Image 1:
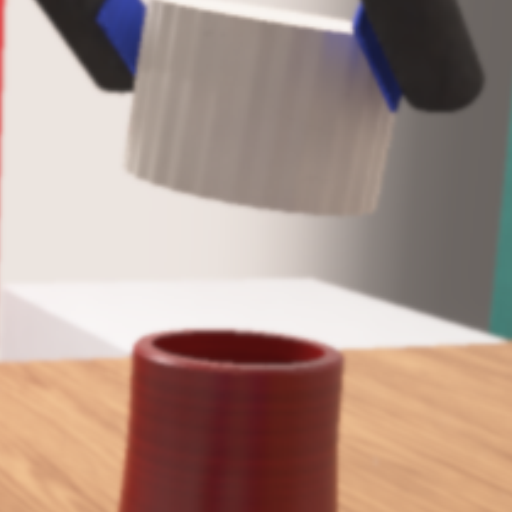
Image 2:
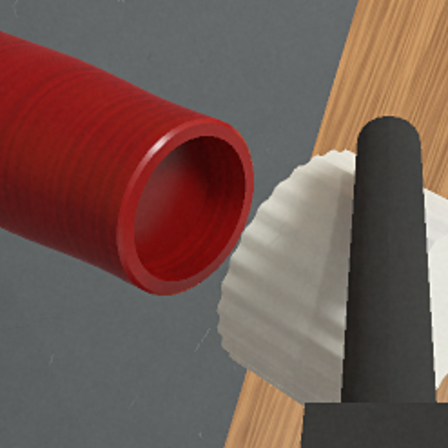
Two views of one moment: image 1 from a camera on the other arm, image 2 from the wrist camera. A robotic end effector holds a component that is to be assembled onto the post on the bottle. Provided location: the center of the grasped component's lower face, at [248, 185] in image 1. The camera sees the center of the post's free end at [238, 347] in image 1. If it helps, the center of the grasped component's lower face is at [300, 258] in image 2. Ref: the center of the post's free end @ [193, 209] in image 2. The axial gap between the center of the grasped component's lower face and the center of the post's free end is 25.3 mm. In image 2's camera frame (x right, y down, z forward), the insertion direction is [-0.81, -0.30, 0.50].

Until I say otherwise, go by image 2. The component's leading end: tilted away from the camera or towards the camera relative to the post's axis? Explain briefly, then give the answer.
Leading end at [300, 258]
10 mm back along its center line: [348, 286]
If it were straight, that would be at [348, 279]
The difference has a component of 2.6 px away from the camera
At about 3.1 px/mm, that's 2.6 / 3.1 = 0.8 mm
Its tail end leans asin(0.8 / 10) = 5° that way, so its leading end points towards the camera
Answer: Towards
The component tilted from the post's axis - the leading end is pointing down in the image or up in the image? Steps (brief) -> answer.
Leading end at [300, 258]
10 mm back along its center line: [348, 286]
If it were straight, that would be at [348, 279]
The difference has a component of 6.1 px down in the image
At about 6.25 px/mm, that's 6.1 / 6.25 = 1.0 mm
Its tail end leans asin(1.0 / 10) = 6° that way, so its leading end points up in the image
Answer: Up
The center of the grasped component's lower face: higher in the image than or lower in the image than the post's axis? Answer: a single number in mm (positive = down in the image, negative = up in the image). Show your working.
Leading end at [300, 258], post at [193, 209]
Gap along the axis ≈ 25.3 mm
Pushed straight on, it lands at [192, 211]
Its miss has a component of 1.8 px down in the image
Scale that way ≈ 5.61 px/mm
Offset = 1.8 / 5.61 = 0.3 mm
Answer: 0.3
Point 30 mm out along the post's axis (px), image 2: [323, 266]
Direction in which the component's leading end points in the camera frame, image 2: [-0.80, -0.41, 0.44]
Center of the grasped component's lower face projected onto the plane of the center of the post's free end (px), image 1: [238, 347]
